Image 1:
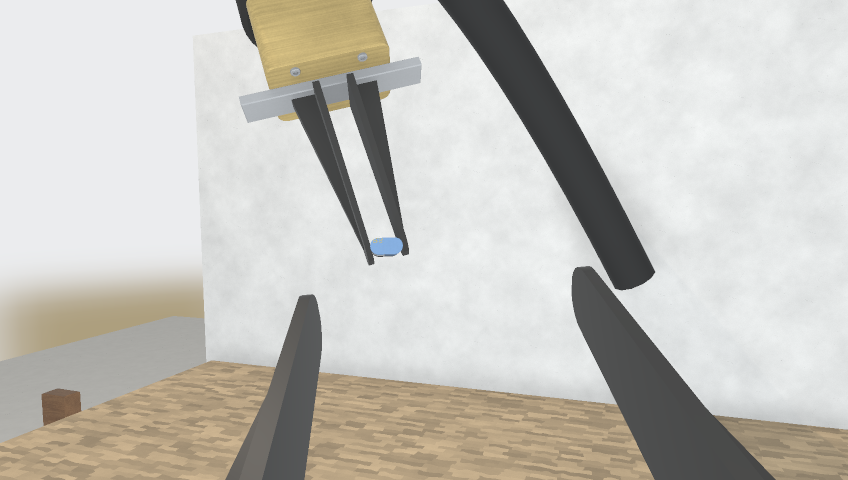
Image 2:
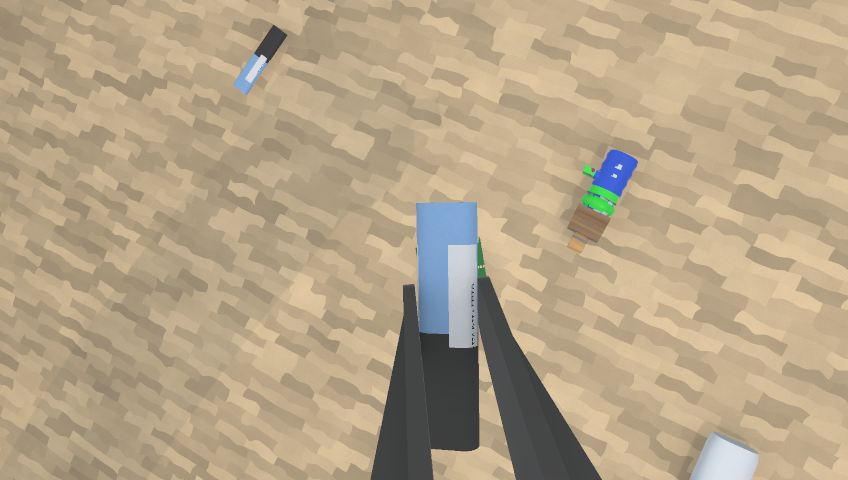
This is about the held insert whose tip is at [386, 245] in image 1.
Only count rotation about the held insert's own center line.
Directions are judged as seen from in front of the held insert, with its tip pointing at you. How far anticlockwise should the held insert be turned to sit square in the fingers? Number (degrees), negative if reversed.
+14
